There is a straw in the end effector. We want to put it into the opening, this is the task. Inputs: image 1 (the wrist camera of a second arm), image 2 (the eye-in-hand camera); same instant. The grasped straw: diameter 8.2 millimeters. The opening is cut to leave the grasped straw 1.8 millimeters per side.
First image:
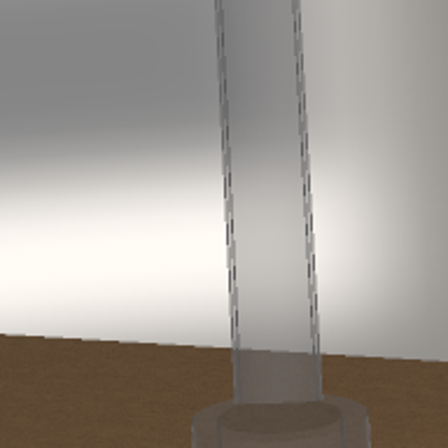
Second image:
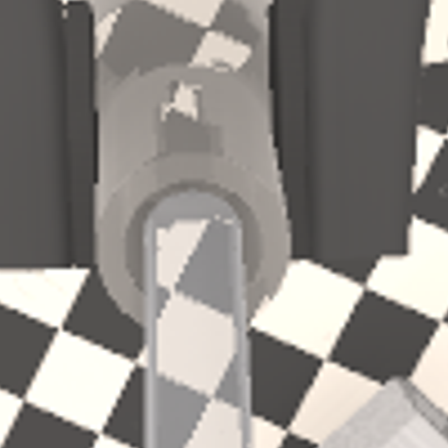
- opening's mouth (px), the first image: (279,415)
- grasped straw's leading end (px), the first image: (278,401)
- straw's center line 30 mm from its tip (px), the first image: (261,84)
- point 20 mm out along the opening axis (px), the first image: (265,205)
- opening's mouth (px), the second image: (193,247)
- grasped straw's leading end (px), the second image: (192,233)
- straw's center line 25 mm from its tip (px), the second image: (197,397)
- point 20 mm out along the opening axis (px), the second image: (199,324)
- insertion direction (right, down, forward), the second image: [0.07, -0.35, 0.93]
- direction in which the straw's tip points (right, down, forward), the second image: [0.07, -0.55, 0.83]
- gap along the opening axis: 1.8 mm
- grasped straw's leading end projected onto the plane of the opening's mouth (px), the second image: (192,226)
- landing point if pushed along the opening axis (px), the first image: (280,421)
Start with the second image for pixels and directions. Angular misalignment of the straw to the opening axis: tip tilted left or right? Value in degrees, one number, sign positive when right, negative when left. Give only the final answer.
1
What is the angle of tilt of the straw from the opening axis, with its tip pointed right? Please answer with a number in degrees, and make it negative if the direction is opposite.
1
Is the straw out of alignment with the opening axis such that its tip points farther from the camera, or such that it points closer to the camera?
closer
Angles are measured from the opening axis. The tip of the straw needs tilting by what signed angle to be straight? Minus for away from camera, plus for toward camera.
-13°
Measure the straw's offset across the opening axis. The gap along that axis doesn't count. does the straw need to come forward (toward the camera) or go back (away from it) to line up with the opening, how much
back, 1.9 mm
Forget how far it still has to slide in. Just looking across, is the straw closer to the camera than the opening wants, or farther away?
closer
